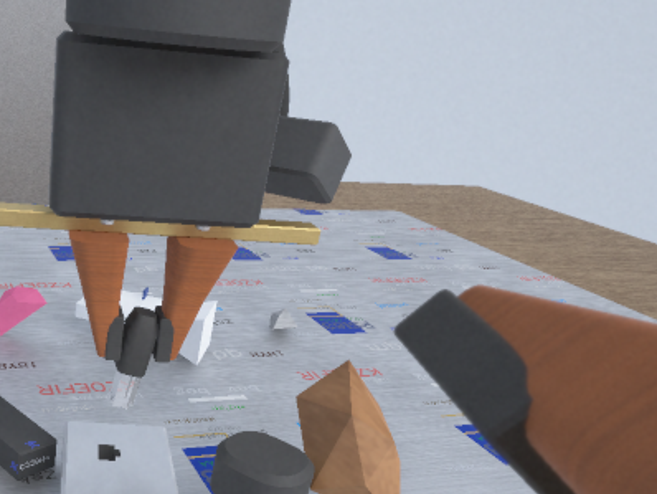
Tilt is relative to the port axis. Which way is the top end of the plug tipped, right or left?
It's tipped right.

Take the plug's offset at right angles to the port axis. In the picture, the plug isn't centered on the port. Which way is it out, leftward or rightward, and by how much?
Rightward, 3 mm

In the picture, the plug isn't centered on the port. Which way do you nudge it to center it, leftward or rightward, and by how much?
Leftward, 3 mm

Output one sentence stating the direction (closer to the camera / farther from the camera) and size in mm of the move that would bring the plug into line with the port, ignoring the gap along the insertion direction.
Move it 3 mm closer to the camera.

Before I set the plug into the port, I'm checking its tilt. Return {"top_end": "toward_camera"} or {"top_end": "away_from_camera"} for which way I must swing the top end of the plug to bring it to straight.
{"top_end": "toward_camera"}

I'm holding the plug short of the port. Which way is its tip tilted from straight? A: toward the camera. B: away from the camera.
A
